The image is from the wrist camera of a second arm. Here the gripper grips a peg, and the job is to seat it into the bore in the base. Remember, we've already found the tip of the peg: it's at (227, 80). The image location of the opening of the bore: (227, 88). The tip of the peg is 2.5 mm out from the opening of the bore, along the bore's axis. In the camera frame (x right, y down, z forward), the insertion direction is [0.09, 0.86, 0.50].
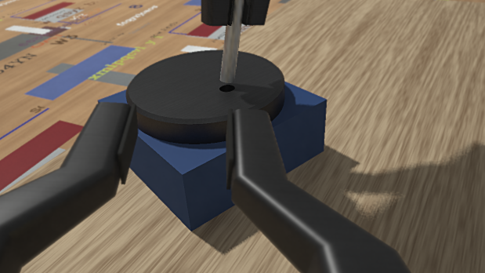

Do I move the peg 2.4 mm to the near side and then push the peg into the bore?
Not yet. Tilt the peg's top 11° left and 6° to the near side, pivoting on its lower end. Then make that move, and push it straight in.
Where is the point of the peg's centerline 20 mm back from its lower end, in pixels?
(232, 33)
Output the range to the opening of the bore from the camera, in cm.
17.2 cm
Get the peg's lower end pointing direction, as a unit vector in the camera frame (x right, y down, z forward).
[-0.10, 0.90, 0.42]
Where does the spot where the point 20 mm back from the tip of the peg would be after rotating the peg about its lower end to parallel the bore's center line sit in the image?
(223, 35)
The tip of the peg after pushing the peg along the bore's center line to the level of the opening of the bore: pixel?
(227, 85)
